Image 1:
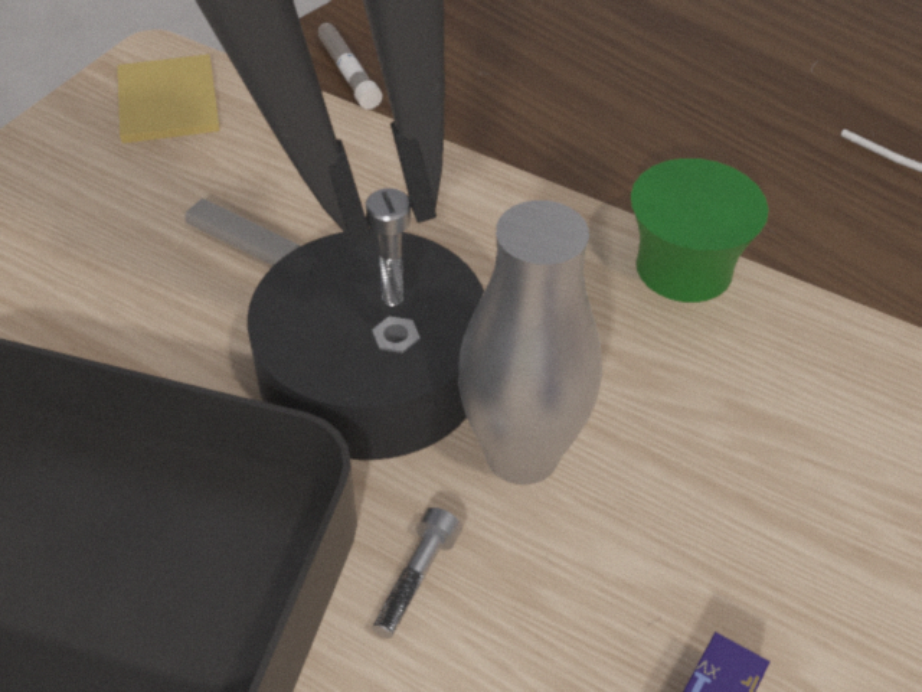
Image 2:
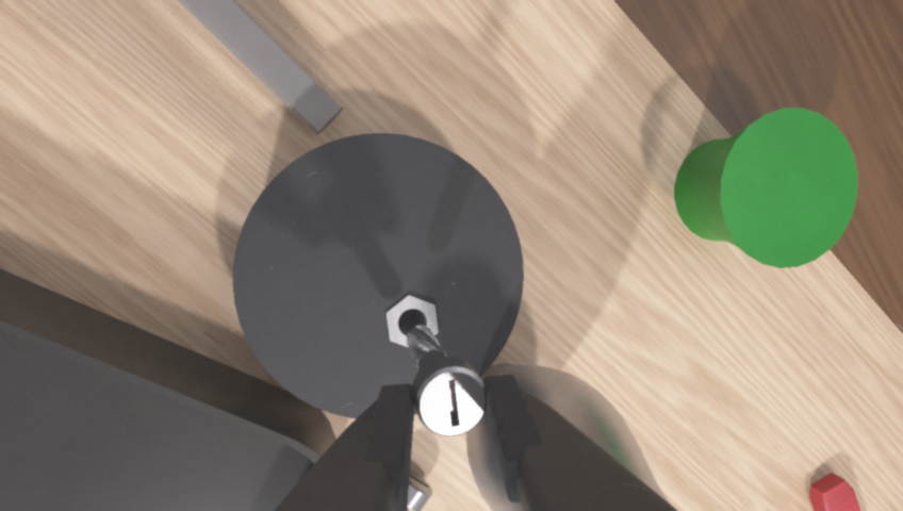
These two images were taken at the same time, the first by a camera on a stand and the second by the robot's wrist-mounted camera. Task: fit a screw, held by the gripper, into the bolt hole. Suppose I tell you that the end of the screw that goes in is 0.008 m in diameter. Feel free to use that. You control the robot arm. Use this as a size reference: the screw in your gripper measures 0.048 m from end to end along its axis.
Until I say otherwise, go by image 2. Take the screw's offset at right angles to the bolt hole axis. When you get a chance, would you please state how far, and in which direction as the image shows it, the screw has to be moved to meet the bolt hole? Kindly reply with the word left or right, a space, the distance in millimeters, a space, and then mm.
right 0.6 mm
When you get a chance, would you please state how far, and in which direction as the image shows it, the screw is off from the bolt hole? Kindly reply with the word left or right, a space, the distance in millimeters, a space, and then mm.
left 0.6 mm
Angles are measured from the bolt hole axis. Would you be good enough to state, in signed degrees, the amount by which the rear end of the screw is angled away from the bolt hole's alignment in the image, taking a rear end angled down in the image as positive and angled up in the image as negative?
+2.3°
